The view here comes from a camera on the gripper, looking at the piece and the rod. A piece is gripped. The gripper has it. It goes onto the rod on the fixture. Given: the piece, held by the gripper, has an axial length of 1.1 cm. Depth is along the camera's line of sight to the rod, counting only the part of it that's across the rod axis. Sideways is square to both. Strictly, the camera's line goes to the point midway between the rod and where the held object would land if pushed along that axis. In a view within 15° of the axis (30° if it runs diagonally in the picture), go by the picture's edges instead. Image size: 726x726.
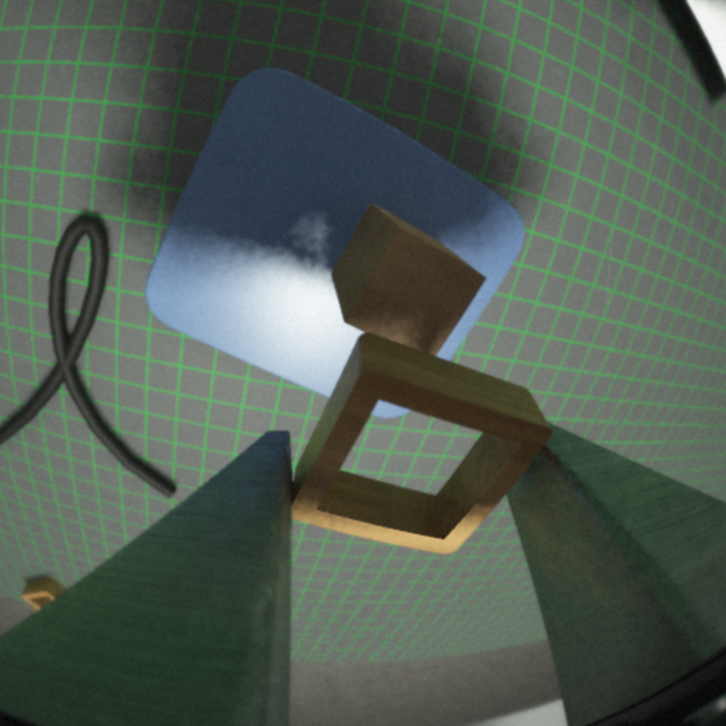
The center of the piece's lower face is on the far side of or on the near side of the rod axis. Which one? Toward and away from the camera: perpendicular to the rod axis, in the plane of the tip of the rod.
Far side
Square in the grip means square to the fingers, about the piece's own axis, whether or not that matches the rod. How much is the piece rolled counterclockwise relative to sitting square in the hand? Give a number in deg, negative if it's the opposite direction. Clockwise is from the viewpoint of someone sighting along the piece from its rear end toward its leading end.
-21
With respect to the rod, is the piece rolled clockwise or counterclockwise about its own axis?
Counterclockwise
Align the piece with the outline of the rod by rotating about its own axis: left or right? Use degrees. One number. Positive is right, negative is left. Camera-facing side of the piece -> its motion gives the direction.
8
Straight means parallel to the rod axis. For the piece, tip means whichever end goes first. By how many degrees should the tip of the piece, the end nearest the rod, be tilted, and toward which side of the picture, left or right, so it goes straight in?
7° to the left
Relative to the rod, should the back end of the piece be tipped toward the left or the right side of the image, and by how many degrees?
Toward the right side, 7 degrees
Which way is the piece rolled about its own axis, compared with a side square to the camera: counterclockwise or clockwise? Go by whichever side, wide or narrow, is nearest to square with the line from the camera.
Clockwise
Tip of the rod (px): (417, 300)
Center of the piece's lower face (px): (410, 436)
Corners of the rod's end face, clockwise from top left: (399, 226), (486, 278), (430, 363), (343, 322)
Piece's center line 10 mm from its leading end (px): (416, 475)
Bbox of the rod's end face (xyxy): [343, 226, 486, 363]
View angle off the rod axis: 27°
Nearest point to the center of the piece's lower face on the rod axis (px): (459, 359)
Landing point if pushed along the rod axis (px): (382, 362)
